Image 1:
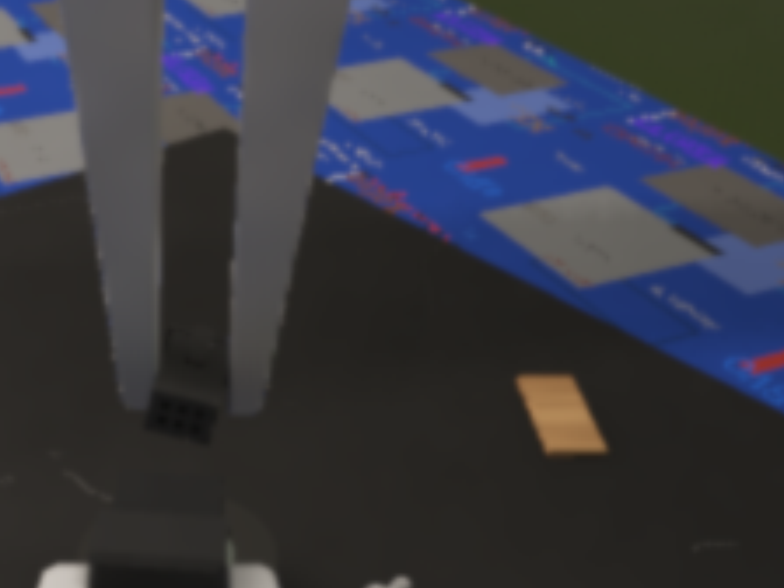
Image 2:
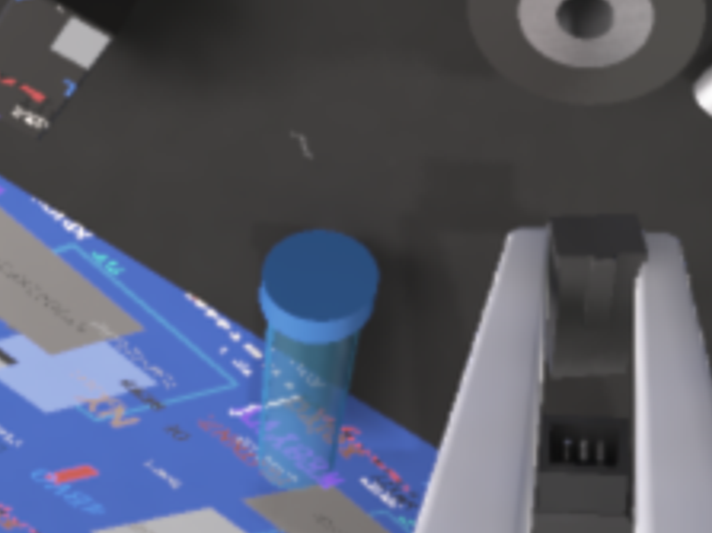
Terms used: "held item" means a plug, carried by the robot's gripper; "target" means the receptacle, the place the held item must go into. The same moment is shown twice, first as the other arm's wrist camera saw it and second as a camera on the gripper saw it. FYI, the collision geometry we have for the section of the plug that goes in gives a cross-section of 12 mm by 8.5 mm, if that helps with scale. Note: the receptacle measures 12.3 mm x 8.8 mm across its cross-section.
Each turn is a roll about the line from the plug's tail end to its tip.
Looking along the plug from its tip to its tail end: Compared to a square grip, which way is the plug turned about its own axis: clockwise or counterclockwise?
Clockwise

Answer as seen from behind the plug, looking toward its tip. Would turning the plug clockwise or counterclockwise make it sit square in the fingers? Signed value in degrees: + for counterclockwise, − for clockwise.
-11.0

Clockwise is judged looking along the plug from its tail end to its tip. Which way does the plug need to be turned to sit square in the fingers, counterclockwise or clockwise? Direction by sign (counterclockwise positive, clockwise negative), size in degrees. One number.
-11.0
